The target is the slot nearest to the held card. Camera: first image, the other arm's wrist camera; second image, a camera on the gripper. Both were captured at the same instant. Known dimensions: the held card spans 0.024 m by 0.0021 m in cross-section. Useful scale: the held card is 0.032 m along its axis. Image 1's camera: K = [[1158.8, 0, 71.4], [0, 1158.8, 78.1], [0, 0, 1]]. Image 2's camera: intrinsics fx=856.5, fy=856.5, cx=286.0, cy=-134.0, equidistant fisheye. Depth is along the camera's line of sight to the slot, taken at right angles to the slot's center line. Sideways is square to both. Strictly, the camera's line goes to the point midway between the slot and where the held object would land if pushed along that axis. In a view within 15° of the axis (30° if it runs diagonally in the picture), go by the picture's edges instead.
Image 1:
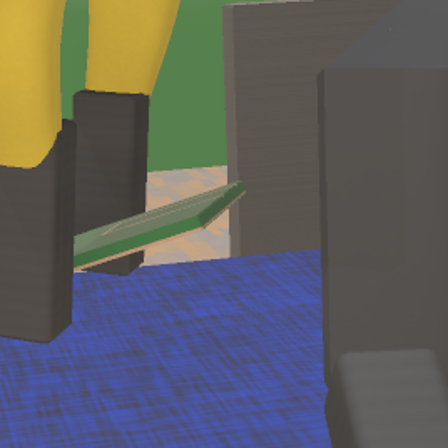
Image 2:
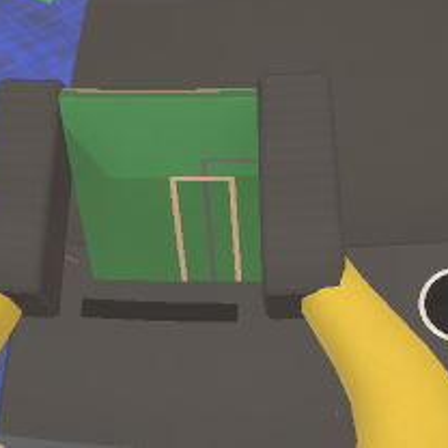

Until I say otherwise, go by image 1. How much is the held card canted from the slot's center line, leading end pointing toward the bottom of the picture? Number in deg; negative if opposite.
-19
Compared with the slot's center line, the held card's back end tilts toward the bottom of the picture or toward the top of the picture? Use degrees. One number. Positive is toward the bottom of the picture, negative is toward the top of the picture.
+19
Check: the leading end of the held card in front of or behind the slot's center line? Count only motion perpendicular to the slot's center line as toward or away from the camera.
behind
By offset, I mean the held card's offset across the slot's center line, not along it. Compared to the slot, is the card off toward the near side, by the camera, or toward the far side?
Toward the far side, 5.2 mm.
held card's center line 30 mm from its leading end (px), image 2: [158, 107]
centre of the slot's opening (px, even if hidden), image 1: [349, 228]
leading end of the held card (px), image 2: [178, 276]
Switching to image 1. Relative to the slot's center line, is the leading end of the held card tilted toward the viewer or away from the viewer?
toward
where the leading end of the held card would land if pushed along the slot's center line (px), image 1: [354, 208]
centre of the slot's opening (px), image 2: [158, 311]
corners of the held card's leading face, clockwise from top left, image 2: [96, 269], [264, 270], [264, 281], [93, 279]
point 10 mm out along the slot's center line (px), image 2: [148, 288]
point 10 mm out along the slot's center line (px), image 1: [272, 225]
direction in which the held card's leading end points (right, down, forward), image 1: [0.86, -0.34, -0.39]
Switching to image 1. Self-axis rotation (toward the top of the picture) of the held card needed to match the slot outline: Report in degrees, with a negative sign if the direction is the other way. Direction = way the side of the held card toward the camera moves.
-2
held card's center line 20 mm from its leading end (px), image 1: [99, 244]
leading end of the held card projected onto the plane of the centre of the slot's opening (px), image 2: [193, 319]
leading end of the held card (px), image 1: [223, 203]
